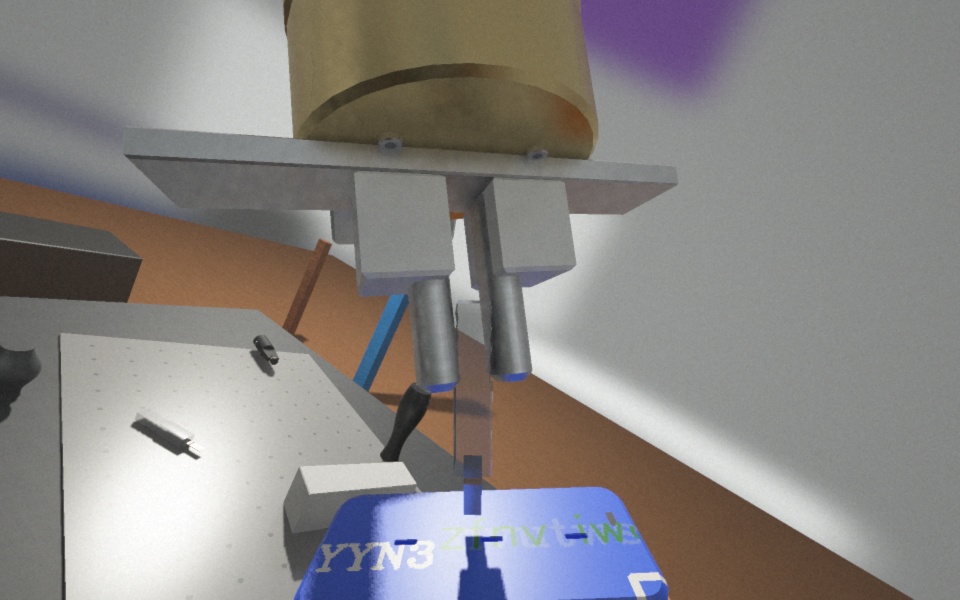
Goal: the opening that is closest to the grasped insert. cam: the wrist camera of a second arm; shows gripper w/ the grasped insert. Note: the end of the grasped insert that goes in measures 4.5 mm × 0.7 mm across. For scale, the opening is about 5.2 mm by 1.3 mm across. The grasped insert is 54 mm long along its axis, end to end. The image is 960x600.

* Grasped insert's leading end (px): (472, 514)
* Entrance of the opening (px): (491, 539)
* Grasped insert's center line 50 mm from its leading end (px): (473, 319)
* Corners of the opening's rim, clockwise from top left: (480, 537), (501, 536), (502, 540), (480, 541)
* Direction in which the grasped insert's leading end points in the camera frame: [-0.01, 0.99, 0.14]
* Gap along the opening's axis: 3.4 mm
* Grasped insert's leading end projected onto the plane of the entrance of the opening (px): (472, 526)
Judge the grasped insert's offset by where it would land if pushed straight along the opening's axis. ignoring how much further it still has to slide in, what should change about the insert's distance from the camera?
make it closer
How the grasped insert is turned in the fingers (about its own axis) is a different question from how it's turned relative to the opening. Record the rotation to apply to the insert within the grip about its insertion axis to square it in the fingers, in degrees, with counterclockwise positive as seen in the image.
+21°
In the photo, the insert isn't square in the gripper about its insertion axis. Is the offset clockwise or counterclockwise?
Clockwise
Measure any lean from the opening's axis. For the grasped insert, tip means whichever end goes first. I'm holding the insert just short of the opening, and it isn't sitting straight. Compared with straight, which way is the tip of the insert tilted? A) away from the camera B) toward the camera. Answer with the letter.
B
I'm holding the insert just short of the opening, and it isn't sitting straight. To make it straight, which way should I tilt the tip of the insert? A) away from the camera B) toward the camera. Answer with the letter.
A
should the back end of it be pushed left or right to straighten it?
left
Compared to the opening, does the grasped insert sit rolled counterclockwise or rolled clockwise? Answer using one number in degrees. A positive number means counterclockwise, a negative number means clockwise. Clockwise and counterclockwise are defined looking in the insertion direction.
-2
